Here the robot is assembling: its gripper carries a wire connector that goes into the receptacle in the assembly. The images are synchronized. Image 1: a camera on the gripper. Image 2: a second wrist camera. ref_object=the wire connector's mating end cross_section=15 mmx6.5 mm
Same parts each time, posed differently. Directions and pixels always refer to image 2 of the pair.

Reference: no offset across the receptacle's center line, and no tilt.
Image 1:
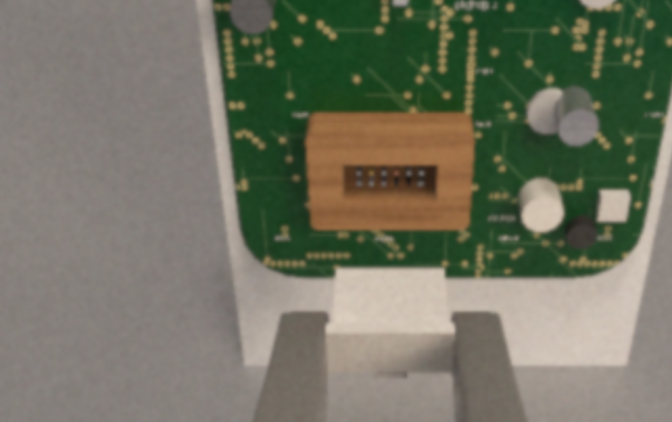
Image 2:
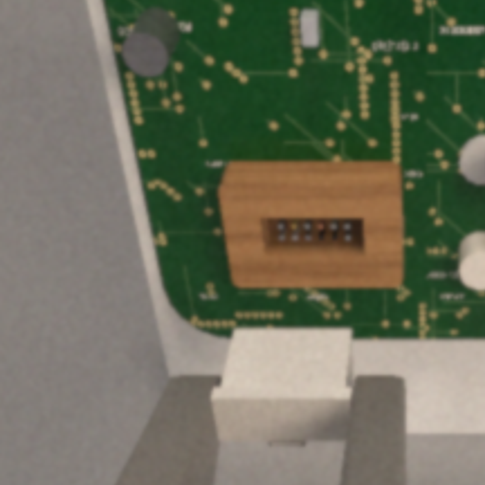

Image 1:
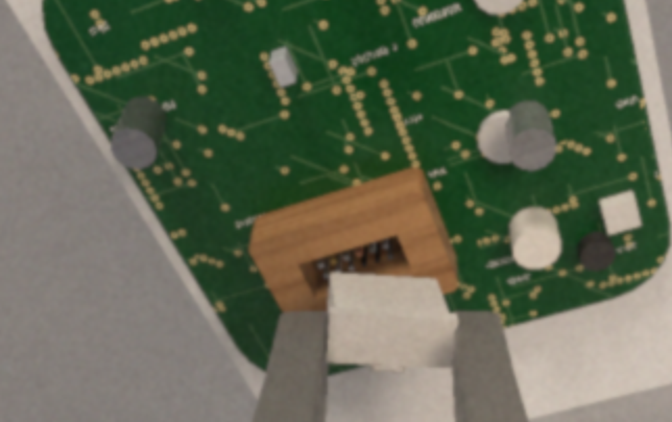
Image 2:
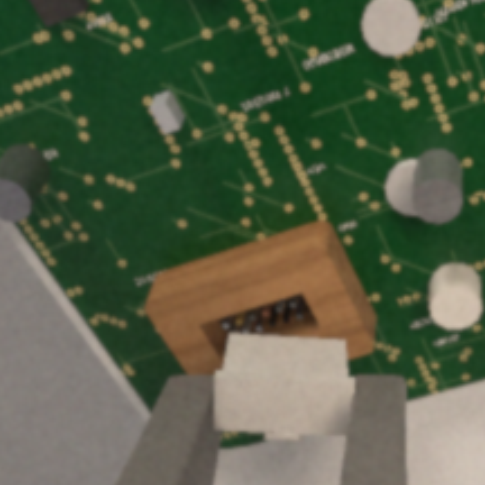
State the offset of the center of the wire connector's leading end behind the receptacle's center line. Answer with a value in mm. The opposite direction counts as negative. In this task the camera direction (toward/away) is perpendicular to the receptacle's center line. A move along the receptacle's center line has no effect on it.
+1
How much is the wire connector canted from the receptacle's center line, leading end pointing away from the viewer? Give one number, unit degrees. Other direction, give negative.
+15

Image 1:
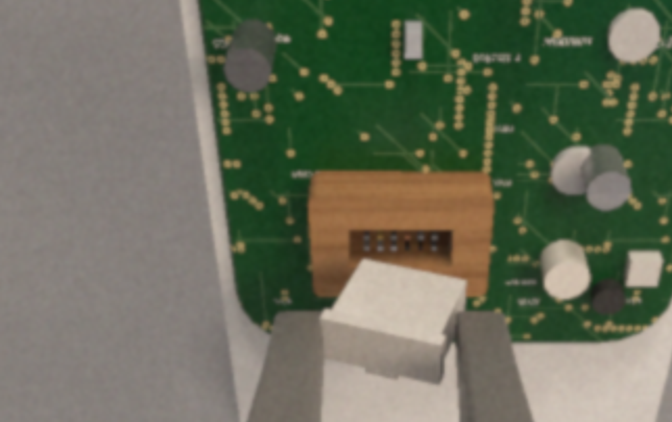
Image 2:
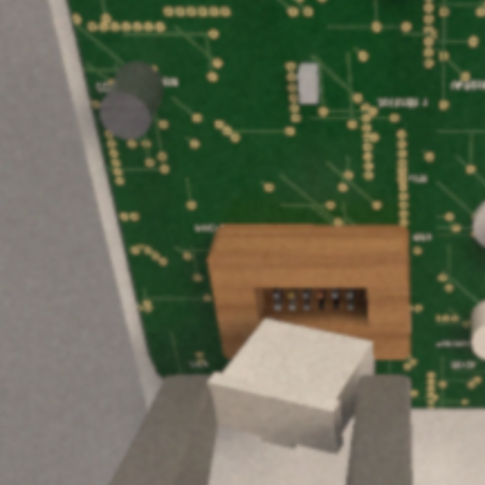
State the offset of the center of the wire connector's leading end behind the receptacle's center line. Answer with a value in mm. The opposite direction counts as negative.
0
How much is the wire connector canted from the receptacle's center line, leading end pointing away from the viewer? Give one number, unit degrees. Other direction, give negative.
-4
